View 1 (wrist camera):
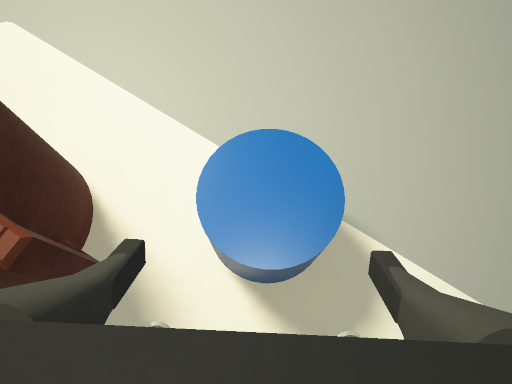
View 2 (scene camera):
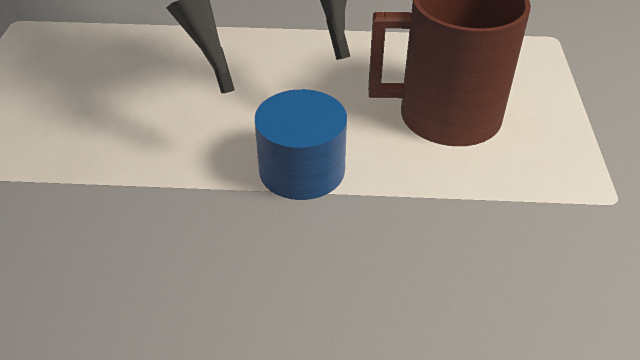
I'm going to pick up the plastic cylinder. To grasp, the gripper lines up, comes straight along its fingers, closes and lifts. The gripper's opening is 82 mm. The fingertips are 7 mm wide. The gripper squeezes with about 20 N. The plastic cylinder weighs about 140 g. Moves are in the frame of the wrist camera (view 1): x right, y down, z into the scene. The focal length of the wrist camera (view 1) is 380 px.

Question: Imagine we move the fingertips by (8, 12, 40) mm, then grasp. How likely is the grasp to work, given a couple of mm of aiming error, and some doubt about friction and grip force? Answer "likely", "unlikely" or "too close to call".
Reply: unlikely
